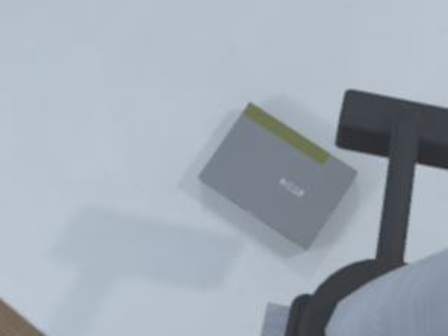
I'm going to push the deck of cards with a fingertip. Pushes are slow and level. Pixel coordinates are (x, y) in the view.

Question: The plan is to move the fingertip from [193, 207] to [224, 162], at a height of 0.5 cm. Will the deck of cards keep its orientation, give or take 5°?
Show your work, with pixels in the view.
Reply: In the view, it goes mostly up.
The center of mass is at [278, 176].
The push's line passes left of the center of mass.
Pushing up, left of the center of mass, turns it clockwise.
Answer: No
